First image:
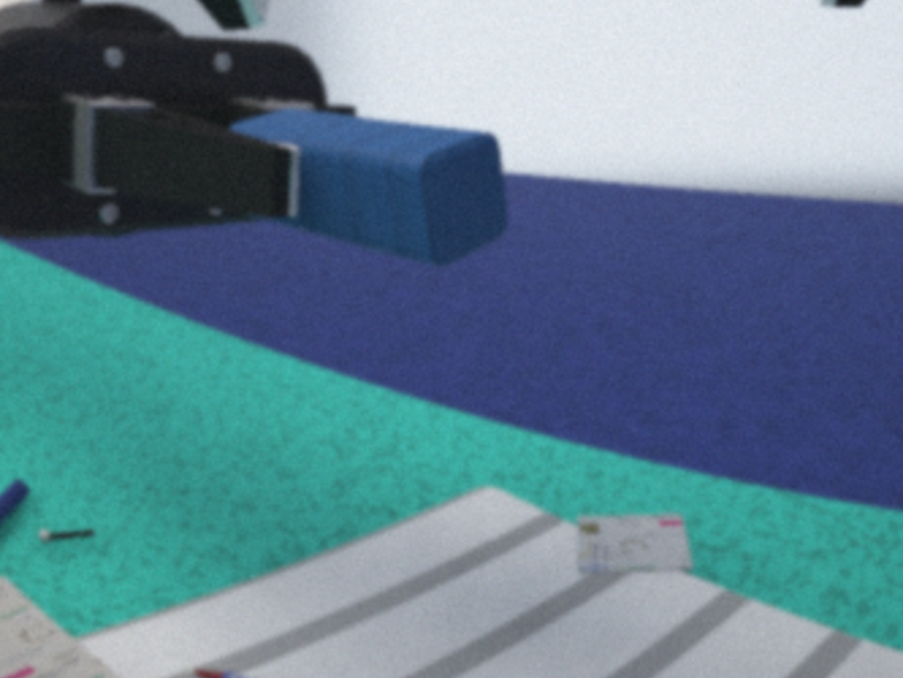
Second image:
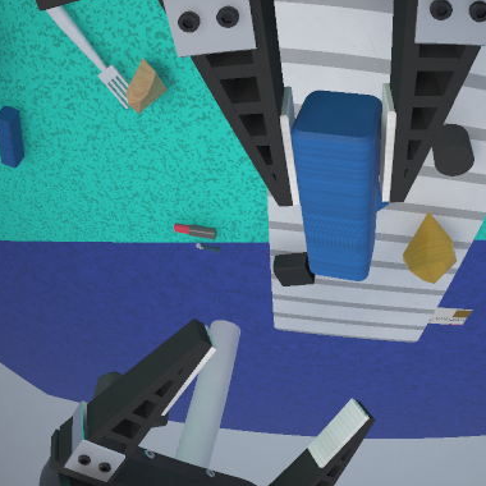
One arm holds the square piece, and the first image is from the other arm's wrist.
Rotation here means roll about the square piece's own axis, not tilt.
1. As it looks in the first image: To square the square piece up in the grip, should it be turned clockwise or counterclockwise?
Clockwise
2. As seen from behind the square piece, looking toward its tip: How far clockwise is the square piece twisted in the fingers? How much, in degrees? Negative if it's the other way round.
+13
